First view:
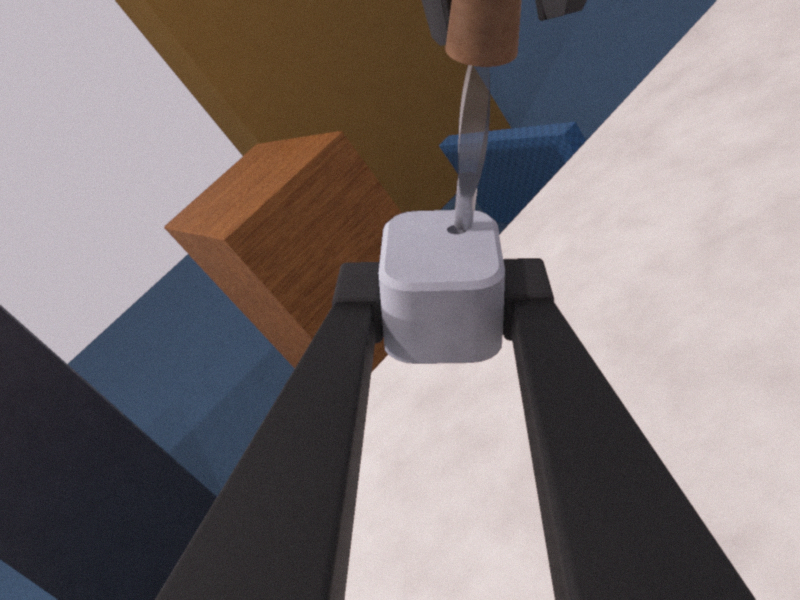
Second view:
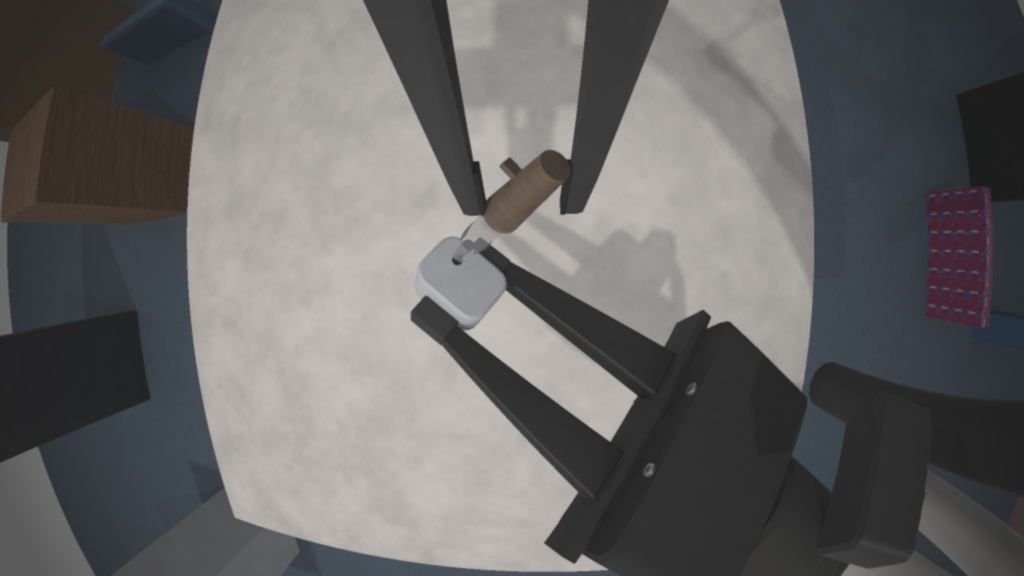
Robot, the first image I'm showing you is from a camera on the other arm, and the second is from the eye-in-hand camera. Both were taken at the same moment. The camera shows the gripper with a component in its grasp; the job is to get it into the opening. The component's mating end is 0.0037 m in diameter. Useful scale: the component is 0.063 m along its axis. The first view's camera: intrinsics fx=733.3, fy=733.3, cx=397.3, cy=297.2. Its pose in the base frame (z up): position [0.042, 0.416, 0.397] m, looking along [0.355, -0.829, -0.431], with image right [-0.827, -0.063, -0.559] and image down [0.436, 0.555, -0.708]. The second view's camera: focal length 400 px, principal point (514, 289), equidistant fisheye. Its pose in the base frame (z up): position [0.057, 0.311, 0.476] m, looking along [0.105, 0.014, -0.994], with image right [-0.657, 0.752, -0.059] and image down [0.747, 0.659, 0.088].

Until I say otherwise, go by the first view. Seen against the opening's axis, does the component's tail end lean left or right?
right
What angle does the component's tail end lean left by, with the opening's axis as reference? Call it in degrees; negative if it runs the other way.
-5
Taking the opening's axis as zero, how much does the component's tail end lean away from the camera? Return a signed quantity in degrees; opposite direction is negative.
-10
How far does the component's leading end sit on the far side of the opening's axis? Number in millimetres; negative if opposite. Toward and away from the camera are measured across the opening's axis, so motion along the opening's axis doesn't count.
1
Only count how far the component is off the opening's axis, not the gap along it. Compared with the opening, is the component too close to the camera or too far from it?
Too far
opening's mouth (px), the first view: (456, 229)
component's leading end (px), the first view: (463, 224)
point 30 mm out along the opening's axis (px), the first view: (455, 73)
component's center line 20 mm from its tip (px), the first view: (472, 134)
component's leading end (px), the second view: (457, 255)
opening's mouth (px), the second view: (457, 260)
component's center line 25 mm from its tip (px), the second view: (486, 228)
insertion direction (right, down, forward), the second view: [-0.29, 0.31, 0.91]
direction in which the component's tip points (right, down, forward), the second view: [-0.46, 0.25, 0.85]
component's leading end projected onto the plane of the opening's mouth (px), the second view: (457, 256)
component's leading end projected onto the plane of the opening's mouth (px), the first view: (463, 226)
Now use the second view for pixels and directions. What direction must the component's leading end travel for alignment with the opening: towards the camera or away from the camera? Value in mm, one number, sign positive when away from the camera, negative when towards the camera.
-1
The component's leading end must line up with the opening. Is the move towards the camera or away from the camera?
towards
